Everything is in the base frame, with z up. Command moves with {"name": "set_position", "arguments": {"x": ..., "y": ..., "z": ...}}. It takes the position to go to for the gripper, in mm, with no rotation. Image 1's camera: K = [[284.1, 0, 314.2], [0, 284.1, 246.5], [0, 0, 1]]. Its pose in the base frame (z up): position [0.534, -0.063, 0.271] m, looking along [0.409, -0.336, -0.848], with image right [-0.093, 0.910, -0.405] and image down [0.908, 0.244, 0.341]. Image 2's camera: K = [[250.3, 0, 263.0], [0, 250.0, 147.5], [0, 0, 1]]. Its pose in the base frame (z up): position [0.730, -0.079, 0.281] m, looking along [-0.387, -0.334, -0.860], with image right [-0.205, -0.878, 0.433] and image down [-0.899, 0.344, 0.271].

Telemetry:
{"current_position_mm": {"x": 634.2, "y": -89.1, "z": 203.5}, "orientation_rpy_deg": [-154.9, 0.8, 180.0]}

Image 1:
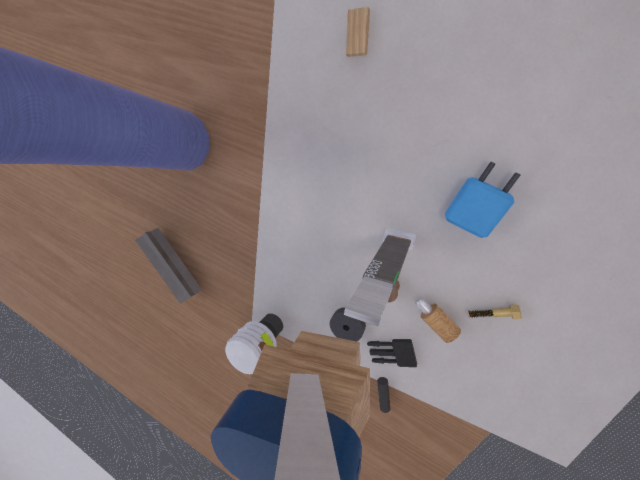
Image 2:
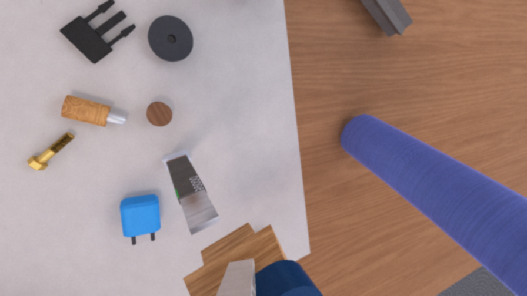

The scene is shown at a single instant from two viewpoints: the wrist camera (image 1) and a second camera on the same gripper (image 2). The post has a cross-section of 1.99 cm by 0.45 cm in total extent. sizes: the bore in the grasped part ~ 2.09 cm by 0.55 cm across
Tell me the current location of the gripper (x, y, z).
{"x": 634.2, "y": -89.1, "z": 203.5}
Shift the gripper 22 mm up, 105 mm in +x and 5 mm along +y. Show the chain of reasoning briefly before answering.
Now at {"x": 634.2, "y": -89.1, "z": 203.5}
Move by {"x": 105.0, "y": 5.0, "z": 22.0}
x: 634.2 + 105.0 = 739.2
y: -89.1 + 5.0 = -84.1
z: 203.5 + 22.0 = 225.5
Answer: {"name": "set_position", "arguments": {"x": 739.2, "y": -84.1, "z": 225.5}}
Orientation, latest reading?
[-154.9, 0.8, 180.0]
